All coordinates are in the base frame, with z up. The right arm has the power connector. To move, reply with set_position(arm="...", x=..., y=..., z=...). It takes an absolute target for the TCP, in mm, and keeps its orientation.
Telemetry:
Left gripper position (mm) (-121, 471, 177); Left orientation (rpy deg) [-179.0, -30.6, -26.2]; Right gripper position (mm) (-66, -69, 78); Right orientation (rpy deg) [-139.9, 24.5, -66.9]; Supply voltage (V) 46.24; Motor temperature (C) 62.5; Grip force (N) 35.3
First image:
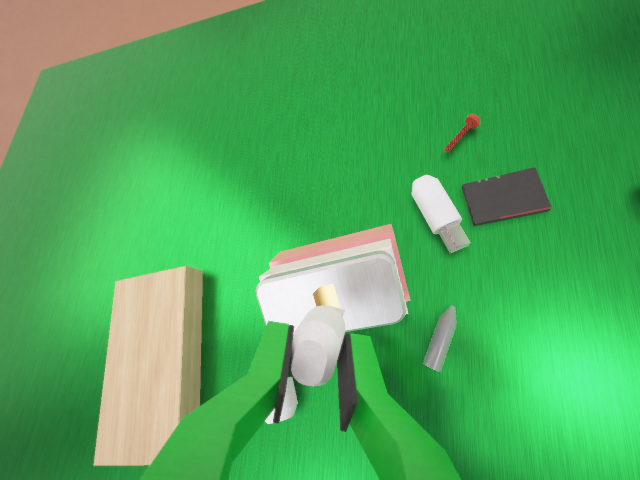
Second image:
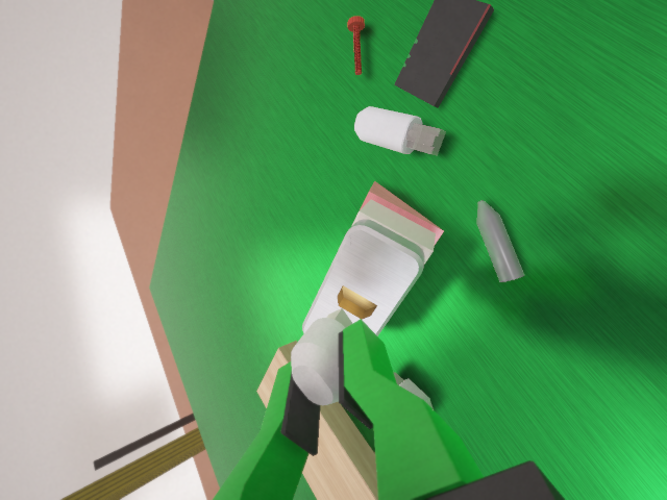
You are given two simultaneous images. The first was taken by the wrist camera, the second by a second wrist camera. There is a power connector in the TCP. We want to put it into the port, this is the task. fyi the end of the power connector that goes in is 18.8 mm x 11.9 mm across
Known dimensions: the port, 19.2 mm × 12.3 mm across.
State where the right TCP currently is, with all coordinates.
(-66, -69, 78)

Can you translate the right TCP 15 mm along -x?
set_position(arm="right", x=-81, y=-69, z=78)
